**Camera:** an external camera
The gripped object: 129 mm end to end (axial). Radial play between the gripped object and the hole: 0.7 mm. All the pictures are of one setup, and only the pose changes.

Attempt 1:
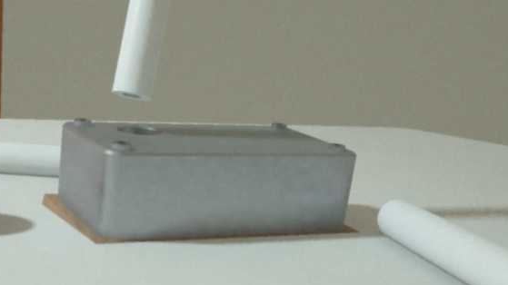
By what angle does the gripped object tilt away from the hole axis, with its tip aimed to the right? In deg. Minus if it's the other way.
-6
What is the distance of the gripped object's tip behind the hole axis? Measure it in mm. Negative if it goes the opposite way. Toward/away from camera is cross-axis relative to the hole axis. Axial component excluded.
+0.6
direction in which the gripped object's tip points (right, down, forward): [-0.19, 0.98, 0.00]

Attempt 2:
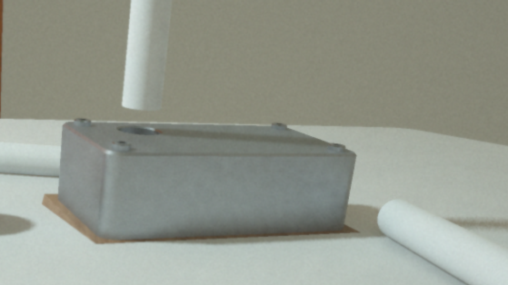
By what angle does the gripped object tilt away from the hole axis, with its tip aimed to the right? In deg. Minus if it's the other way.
0
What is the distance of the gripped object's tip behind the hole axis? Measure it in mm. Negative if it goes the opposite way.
0.0
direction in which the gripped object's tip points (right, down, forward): [-0.09, 0.95, 0.30]

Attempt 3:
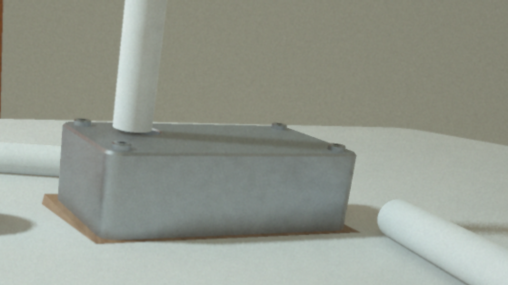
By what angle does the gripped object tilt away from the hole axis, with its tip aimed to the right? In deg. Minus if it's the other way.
-1
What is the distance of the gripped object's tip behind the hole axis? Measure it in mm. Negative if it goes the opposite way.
-4.6
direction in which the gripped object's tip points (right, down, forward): [-0.11, 0.94, 0.33]

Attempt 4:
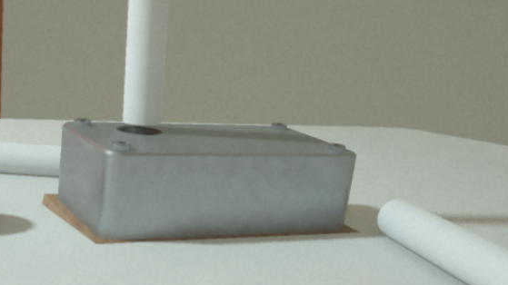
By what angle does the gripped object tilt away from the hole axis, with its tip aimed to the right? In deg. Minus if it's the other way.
+2
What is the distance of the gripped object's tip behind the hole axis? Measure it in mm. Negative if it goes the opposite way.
+2.4
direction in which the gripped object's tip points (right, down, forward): [-0.05, 0.97, 0.25]

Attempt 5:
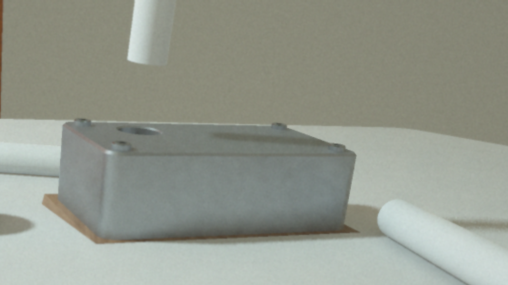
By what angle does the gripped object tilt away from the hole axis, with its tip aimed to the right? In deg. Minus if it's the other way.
-2
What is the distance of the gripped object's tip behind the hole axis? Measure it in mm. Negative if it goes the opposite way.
-0.1
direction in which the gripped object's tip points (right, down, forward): [-0.13, 0.94, 0.32]

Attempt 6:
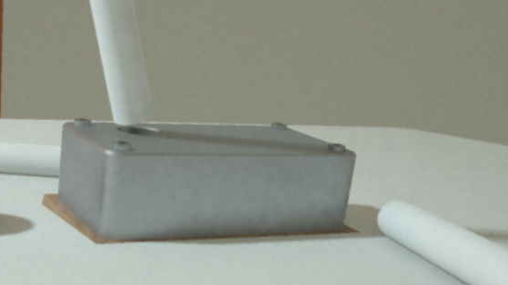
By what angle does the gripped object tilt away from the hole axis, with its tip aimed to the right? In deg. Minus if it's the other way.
+15
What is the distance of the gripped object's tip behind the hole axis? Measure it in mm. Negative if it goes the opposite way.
-4.0
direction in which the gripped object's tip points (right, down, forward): [0.17, 0.87, 0.46]

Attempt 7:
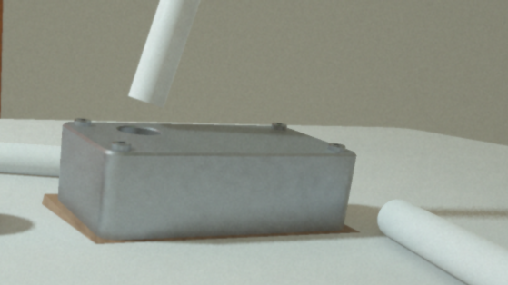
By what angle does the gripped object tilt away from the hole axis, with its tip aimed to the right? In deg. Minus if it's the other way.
-13
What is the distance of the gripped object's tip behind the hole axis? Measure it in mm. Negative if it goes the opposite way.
+10.9
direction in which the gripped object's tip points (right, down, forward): [-0.32, 0.93, 0.16]

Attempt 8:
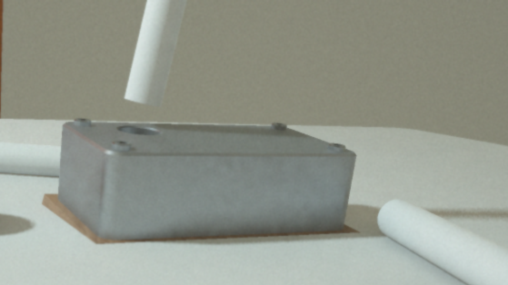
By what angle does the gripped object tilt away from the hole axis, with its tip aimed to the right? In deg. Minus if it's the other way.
-8
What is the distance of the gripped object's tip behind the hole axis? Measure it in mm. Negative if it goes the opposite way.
+9.9
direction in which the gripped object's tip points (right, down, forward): [-0.23, 0.95, 0.20]
